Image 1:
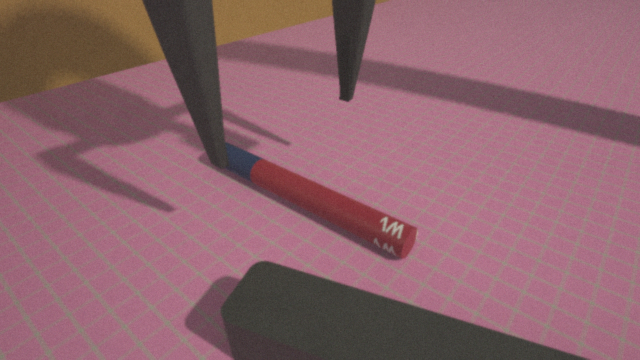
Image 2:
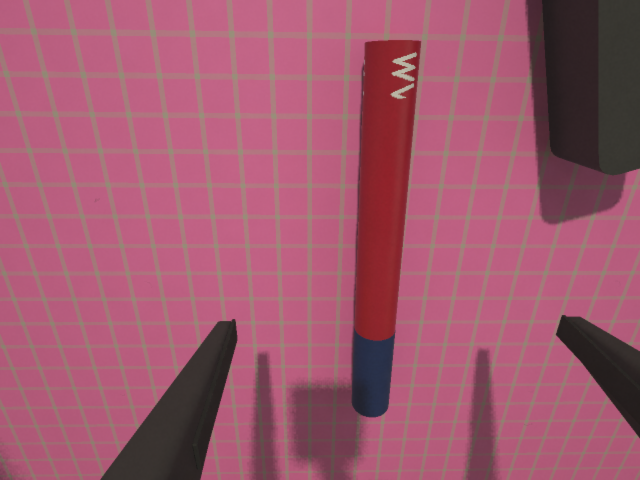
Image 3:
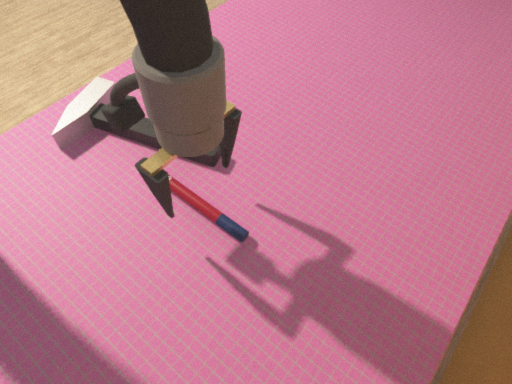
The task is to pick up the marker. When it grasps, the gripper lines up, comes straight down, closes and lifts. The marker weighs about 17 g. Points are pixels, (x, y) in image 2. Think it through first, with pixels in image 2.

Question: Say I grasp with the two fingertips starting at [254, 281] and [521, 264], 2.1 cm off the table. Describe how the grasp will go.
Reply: Way in: clear.
Between the pads: nothing. They close 0.5 cm short of it.
Answer: The fingers miss it, and close on air.
